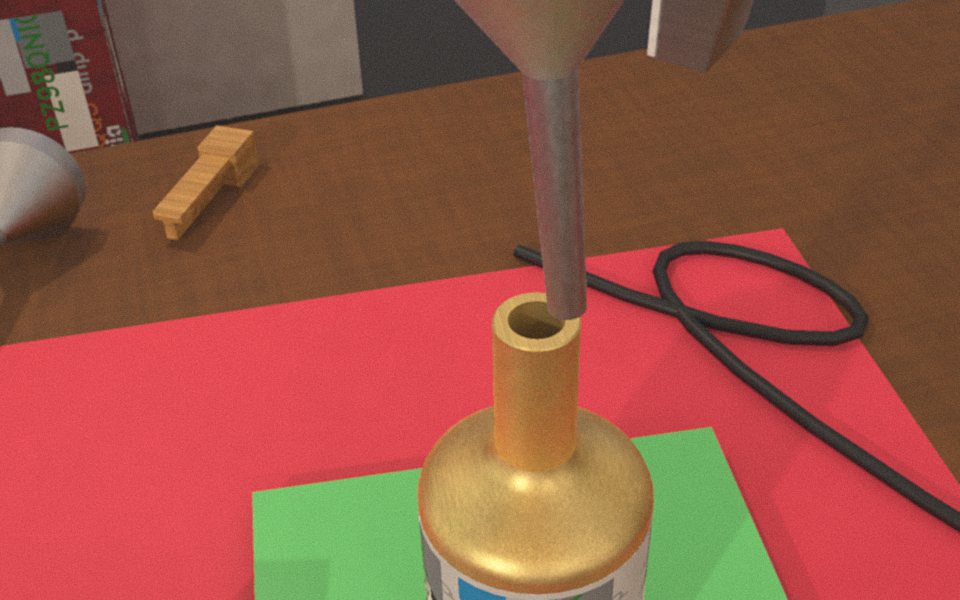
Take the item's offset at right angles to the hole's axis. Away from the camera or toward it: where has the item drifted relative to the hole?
Toward it
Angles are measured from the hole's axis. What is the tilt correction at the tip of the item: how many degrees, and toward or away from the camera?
3° away from the camera
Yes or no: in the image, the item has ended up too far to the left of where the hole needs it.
No
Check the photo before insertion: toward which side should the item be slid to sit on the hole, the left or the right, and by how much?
The left, 6.0 mm
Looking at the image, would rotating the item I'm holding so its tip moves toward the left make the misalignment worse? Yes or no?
No
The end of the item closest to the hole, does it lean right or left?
It leans right.
